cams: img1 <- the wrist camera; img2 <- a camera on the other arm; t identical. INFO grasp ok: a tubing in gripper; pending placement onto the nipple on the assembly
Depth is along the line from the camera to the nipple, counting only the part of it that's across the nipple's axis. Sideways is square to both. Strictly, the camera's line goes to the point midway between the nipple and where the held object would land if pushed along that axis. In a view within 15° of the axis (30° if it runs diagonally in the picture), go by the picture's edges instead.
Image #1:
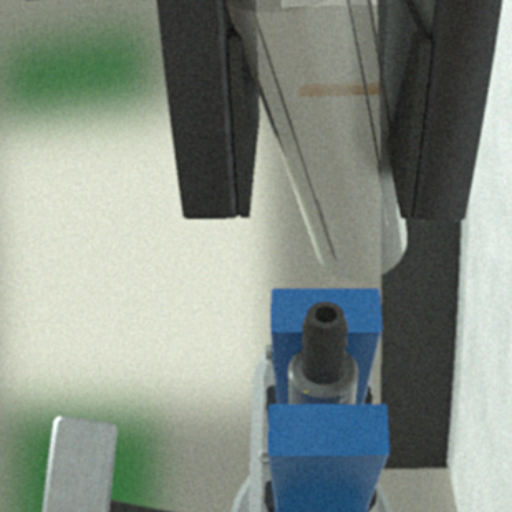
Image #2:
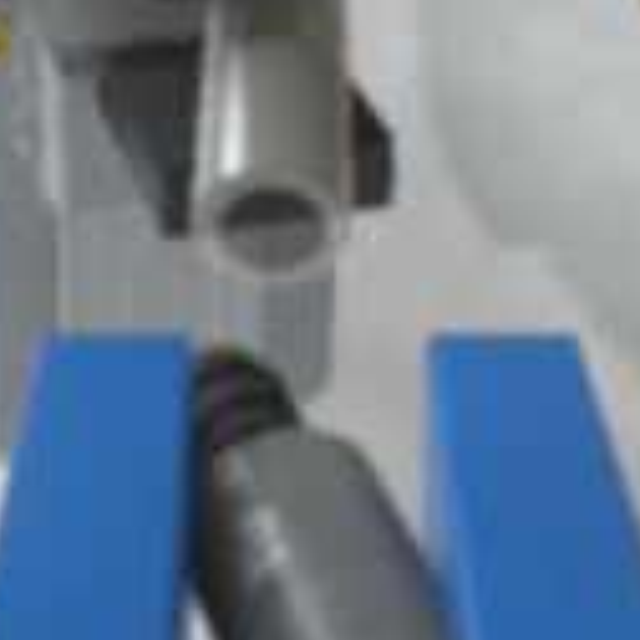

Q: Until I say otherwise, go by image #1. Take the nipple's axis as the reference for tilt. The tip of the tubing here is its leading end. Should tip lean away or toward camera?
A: toward
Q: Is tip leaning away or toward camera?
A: away
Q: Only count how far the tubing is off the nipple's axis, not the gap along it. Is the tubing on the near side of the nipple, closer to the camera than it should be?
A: Yes
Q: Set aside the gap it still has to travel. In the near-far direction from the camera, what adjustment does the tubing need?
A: Move it farther from the camera.
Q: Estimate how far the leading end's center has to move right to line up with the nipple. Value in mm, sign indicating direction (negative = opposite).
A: -5
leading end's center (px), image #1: (360, 241)
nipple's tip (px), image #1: (325, 314)
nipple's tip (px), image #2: (217, 387)
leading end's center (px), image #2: (271, 229)
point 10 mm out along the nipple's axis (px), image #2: (182, 311)
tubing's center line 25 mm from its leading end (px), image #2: (277, 41)
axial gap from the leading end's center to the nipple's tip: 26 mm
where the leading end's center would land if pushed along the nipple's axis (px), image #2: (376, 409)
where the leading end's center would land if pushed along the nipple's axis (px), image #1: (350, 363)
